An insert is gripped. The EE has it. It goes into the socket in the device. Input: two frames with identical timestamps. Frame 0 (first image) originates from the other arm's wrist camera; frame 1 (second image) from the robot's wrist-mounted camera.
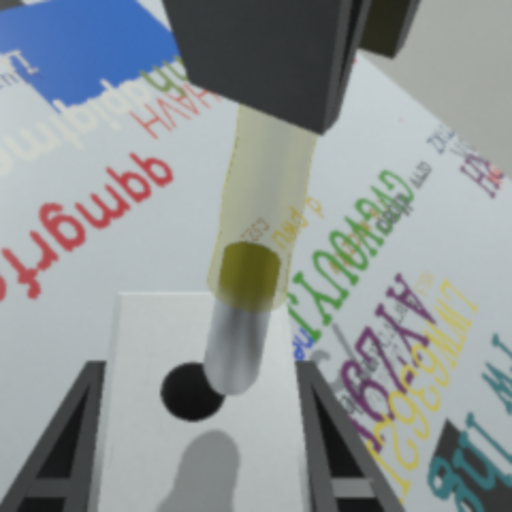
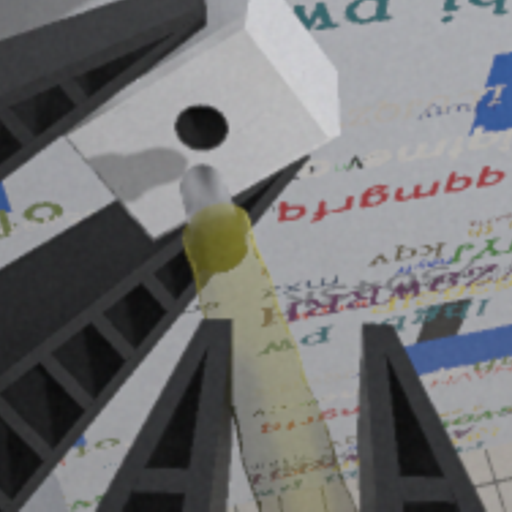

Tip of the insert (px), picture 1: [228, 380]
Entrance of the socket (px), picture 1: [193, 390]
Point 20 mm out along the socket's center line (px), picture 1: [192, 237]
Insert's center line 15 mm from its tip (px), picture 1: [256, 235]
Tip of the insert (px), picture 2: [199, 178]
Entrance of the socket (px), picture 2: [201, 127]
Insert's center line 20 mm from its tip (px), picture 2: [238, 300]
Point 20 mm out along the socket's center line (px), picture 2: [179, 243]
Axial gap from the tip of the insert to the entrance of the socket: 0.0043 m
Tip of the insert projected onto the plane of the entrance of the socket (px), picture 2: [203, 156]
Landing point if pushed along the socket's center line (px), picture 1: [227, 410]

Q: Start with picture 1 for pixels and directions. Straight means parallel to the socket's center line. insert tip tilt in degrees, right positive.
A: -9

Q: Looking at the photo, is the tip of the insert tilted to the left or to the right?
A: To the left.

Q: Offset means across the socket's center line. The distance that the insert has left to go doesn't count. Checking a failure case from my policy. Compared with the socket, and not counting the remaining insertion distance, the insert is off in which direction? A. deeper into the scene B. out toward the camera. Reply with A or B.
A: B

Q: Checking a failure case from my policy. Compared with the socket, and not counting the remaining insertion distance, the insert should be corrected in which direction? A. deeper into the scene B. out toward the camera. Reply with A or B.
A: A

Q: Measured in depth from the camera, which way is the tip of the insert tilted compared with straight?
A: Toward the camera

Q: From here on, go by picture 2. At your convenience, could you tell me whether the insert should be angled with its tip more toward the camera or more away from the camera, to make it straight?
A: Toward

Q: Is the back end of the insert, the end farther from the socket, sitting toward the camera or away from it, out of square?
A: Toward the camera
